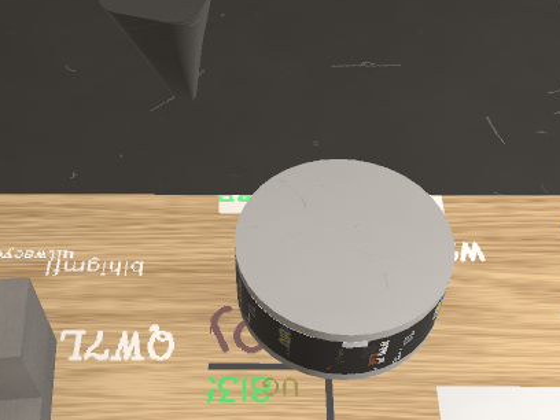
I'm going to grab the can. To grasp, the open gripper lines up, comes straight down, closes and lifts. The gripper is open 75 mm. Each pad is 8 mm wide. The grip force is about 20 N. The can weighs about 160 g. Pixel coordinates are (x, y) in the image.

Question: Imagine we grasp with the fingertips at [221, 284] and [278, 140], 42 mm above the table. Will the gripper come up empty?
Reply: Yes.
